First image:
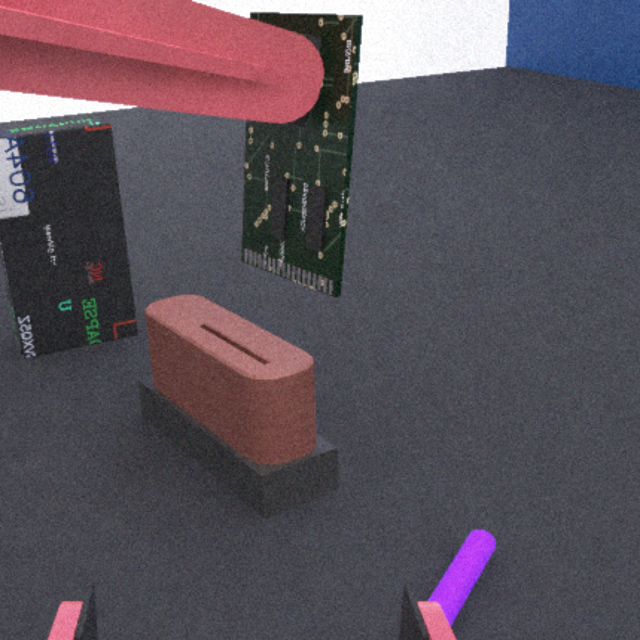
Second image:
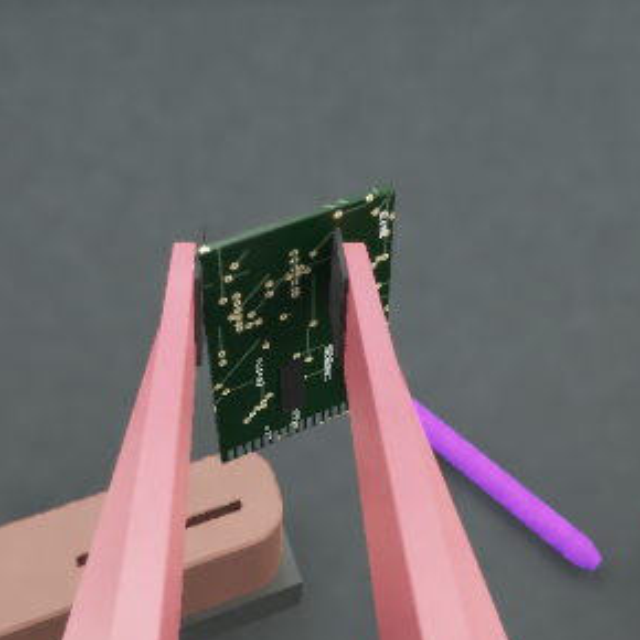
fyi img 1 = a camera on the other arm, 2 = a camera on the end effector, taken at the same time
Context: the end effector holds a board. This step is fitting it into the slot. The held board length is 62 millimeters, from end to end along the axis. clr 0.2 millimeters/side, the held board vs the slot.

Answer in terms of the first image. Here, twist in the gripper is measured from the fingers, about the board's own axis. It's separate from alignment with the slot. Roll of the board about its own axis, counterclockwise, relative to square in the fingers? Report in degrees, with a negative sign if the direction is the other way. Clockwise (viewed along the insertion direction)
23

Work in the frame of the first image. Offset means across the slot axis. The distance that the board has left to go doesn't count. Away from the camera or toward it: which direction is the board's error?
Toward the camera.

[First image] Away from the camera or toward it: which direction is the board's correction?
Away from the camera.

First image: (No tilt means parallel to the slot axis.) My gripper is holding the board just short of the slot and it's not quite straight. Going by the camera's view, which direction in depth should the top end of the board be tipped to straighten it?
Toward the camera

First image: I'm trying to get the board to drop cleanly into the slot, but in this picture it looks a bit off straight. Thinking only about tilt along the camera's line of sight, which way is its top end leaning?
Away from the camera

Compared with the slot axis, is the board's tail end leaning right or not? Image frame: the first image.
Yes

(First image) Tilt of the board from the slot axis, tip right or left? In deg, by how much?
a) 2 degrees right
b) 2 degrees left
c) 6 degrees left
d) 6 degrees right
c

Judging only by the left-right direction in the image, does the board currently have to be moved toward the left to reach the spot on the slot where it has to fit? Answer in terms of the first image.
Yes

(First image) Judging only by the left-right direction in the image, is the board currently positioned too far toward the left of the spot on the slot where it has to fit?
No

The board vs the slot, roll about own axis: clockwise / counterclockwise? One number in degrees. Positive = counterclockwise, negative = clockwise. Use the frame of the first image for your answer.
5
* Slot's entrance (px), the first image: (232, 342)
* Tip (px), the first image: (287, 278)
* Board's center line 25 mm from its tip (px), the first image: (293, 178)
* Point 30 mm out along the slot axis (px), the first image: (224, 245)
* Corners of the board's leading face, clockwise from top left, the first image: (241, 261), (246, 261), (340, 297), (335, 298)
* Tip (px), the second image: (303, 427)
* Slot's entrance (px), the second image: (161, 531)
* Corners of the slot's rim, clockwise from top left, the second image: (76, 556), (240, 499), (242, 507), (78, 565)
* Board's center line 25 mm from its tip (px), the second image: (301, 351)
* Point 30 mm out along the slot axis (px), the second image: (149, 470)
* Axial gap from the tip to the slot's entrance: 29 mm
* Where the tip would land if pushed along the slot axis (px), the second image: (301, 488)
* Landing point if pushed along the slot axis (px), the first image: (292, 381)
